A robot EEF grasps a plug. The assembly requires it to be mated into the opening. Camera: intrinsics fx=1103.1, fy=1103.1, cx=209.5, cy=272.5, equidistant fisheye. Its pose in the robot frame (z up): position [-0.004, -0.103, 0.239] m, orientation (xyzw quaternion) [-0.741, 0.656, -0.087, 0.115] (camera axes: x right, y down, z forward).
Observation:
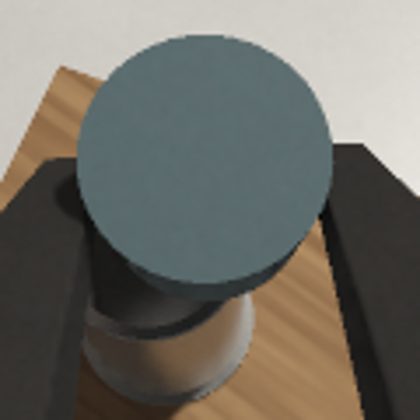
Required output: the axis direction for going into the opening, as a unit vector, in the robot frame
[0.00, 0.00, -1.00]
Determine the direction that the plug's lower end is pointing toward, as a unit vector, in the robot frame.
[0.14, 0.03, -0.99]
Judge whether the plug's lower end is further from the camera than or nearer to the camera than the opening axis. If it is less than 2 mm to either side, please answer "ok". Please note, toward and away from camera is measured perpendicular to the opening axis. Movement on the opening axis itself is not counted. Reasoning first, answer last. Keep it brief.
Lower end at (208, 232), opening at (147, 246)
Gap along the axis ≈ 14.5 mm
Pushed straight in, it lands at (210, 261)
Its miss has a component of 25.3 px nearer to the camera
Scale that way ≈ 6.0 px/mm
Offset = 25.3 / 6.0 = 4.2 mm
=> nearer
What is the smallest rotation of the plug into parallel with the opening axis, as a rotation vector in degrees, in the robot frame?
[-2, 8, 0]
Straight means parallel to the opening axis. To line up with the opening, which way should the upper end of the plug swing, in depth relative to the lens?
Away from the lens
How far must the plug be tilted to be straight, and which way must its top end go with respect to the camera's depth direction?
8 degrees, top end away from the camera
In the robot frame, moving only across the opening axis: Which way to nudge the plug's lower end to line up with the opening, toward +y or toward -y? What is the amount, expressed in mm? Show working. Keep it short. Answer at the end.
Move to the right ≈ -9.4 mm, along [0.28, -0.96, 0.00]
Move further from the camera ≈ 4.2 mm, along [0.96, 0.28, 0.00]
y: -9.4 × -0.96 + 4.2 × 0.28 = 10.2 mm
=> 10.2 mm +y
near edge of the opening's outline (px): (159, 325)
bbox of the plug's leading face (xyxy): [140, 165, 276, 300]
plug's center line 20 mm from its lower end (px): (206, 204)
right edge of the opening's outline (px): (229, 233)
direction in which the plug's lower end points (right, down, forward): [0.01, 0.14, 0.99]
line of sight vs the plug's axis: 10 degrees
